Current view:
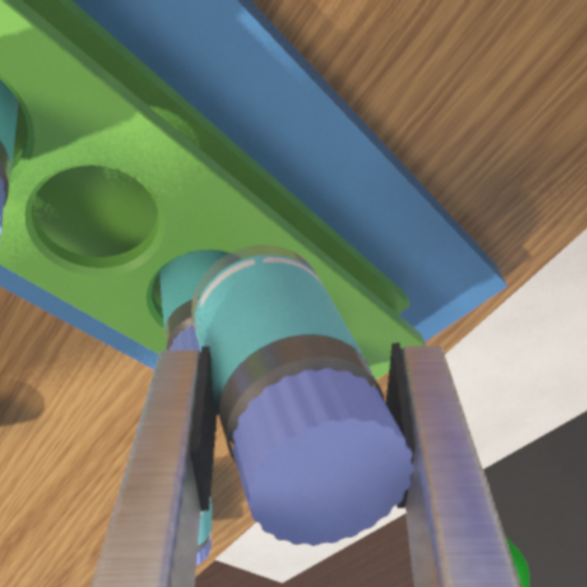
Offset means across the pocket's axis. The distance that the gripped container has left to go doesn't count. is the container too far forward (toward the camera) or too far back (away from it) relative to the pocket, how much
too far forward, 19 mm
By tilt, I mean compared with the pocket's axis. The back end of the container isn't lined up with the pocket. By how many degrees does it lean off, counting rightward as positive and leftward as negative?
+3.8°
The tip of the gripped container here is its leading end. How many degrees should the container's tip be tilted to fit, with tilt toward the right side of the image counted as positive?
3.8°
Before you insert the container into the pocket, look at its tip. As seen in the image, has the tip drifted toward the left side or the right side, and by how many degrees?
The left side, 3.8 degrees
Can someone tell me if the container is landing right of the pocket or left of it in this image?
It's landing right of it.
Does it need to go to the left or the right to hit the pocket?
left
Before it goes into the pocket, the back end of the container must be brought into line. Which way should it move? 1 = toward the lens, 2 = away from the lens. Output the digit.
2
